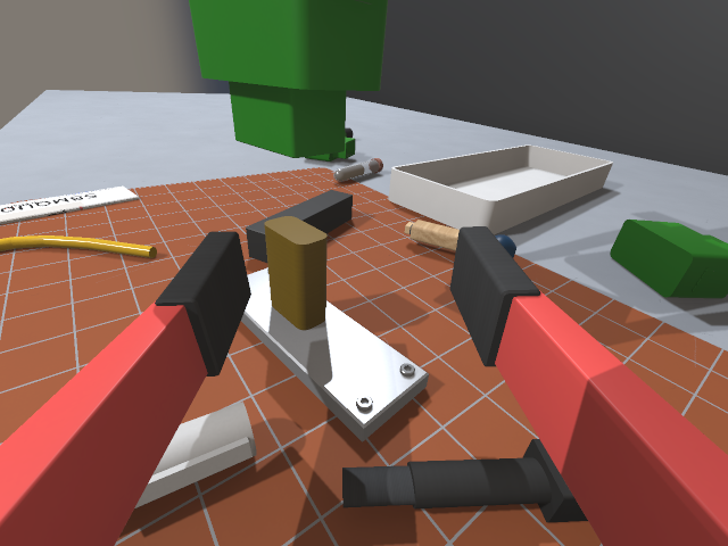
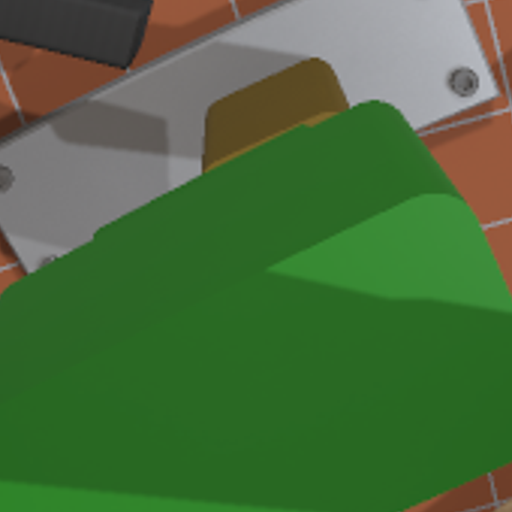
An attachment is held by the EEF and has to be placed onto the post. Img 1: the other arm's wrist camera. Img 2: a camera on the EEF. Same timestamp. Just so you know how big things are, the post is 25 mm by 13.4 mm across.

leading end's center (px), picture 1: (288, 145)
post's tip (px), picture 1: (295, 229)
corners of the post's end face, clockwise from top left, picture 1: (260, 222), (290, 214), (331, 236), (299, 246)
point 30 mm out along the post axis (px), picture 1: (291, 142)
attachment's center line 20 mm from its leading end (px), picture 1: (284, 67)
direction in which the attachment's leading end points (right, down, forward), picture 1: [-0.05, 0.87, 0.50]
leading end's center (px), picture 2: (231, 239)
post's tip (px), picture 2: (286, 176)
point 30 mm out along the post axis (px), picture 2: (297, 252)
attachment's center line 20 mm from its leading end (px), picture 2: (236, 307)
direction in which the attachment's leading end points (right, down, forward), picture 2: [-0.06, -0.52, 0.85]
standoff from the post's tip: 30.5 mm
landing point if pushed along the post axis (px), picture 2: (231, 163)
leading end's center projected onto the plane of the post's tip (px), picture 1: (292, 239)

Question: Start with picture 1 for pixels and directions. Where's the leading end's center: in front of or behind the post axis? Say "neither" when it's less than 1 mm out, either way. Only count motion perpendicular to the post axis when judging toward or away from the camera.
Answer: in front

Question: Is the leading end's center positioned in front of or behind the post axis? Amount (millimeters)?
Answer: 8.4 mm in front

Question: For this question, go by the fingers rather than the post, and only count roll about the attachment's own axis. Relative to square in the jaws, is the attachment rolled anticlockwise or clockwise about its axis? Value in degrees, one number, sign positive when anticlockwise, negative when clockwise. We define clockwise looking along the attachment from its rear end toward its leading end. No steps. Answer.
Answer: +27

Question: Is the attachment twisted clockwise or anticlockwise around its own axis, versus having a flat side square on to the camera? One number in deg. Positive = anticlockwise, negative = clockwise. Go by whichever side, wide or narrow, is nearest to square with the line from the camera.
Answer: +35

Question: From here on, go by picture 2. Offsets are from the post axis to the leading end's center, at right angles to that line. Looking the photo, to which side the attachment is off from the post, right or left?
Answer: Left
